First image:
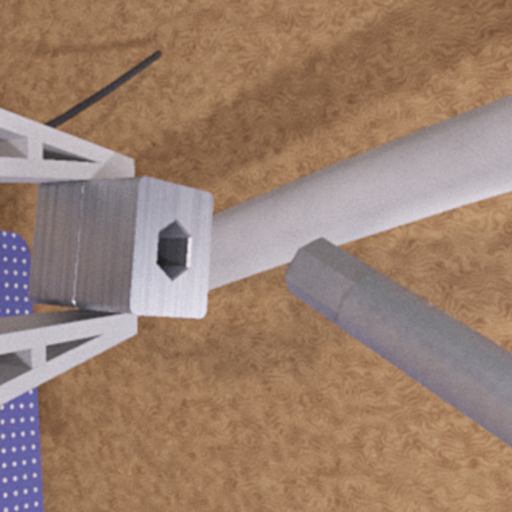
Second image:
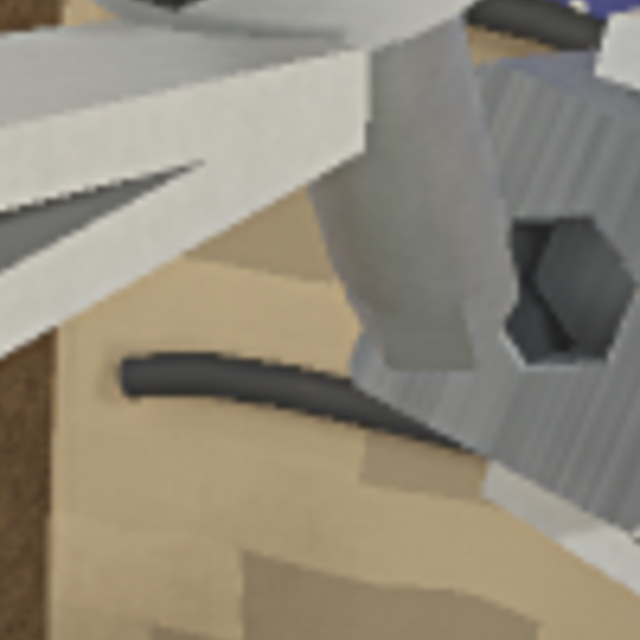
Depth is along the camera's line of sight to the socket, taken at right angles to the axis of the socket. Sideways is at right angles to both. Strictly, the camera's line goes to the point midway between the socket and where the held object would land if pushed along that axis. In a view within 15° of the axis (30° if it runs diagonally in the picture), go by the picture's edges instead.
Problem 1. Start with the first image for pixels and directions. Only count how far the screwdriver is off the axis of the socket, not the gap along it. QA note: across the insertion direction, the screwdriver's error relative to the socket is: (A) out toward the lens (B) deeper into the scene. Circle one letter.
B

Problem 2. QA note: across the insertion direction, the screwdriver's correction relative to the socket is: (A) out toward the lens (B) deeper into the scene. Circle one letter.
A

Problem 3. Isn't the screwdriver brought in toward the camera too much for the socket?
No

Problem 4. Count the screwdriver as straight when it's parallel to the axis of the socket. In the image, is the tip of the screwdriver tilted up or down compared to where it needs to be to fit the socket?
up

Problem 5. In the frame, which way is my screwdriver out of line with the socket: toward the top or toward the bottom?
bottom

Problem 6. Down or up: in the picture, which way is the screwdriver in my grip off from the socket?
down
